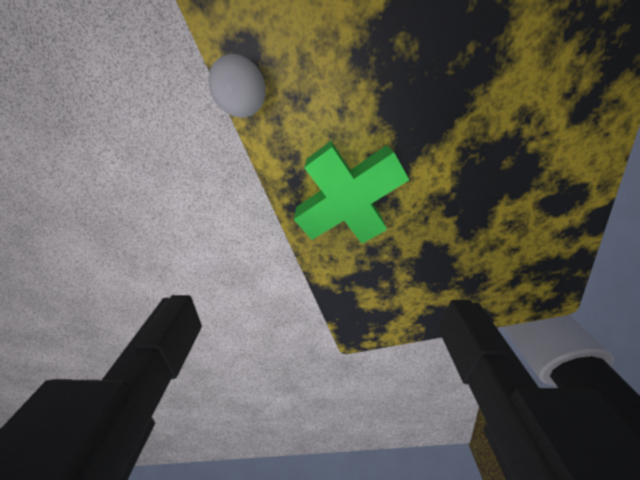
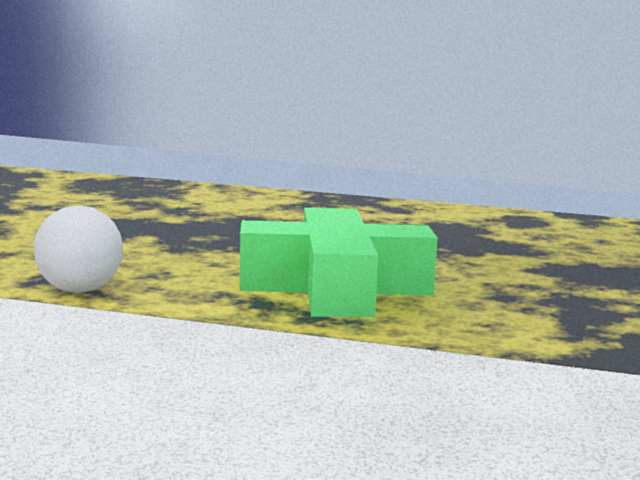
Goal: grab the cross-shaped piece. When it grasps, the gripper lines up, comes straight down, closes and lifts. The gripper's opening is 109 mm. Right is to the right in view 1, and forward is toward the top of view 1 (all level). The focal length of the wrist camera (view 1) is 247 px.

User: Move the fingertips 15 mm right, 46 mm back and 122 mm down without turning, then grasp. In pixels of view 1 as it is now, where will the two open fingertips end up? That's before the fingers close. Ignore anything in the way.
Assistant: (281, 245) and (394, 246)

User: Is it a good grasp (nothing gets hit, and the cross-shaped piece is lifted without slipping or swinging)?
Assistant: No.

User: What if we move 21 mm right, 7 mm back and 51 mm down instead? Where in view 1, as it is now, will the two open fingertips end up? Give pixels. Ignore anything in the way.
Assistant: (268, 256) and (441, 258)

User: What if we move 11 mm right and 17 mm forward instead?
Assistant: (214, 282) and (483, 286)
